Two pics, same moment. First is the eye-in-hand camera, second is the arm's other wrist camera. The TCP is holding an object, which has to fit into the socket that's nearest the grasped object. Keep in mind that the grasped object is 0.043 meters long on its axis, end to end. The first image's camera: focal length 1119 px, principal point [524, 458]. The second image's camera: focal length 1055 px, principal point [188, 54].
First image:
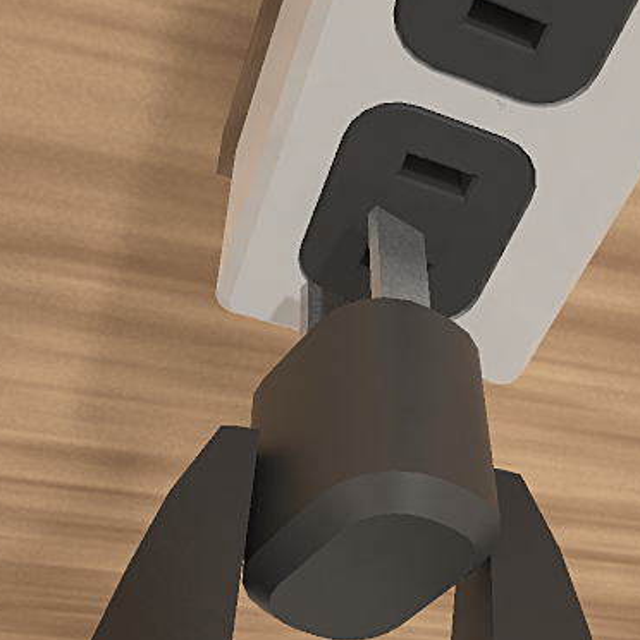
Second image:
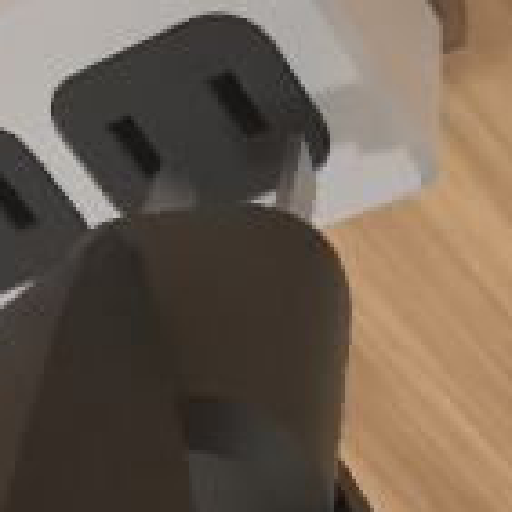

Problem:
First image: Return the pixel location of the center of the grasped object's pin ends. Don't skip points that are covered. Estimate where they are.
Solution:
[361, 259]
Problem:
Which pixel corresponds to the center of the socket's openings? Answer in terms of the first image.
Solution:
[415, 223]
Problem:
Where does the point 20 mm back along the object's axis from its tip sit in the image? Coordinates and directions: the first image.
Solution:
[365, 389]
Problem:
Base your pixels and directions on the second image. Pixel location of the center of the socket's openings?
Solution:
[187, 128]
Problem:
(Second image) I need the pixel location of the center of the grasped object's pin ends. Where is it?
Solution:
[242, 166]
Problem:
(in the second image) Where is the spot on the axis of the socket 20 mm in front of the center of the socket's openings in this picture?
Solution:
[138, 255]
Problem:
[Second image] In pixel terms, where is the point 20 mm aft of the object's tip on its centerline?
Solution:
[205, 295]
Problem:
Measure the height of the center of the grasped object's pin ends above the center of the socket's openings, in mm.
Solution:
3.2
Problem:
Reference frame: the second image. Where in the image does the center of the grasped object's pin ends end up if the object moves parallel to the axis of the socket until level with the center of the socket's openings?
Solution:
[247, 148]
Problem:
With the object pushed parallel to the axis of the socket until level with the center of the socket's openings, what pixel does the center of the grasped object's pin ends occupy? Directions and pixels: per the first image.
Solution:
[361, 242]
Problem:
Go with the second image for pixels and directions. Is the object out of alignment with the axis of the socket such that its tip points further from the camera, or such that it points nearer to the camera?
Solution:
Further
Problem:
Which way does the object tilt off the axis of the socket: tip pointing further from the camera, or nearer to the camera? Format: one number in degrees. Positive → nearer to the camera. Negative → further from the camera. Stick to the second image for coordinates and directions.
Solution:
-3
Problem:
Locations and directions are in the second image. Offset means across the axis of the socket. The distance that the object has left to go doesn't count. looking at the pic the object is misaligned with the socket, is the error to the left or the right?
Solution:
to the right
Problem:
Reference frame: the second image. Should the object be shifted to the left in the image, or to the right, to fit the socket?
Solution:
It should be shifted to the left.
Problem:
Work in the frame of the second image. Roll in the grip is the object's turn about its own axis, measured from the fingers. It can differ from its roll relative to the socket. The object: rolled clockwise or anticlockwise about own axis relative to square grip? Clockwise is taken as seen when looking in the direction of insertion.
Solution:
Clockwise
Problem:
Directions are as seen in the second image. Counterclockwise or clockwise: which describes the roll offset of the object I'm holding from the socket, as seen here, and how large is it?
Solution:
Clockwise, 17°.
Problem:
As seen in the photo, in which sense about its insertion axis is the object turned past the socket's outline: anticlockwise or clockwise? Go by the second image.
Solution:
clockwise
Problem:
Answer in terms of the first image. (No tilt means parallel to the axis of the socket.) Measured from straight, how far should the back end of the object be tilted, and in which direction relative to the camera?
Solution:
3°, toward the camera
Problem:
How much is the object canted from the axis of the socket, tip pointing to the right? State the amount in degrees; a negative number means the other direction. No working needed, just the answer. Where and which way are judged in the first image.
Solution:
-1
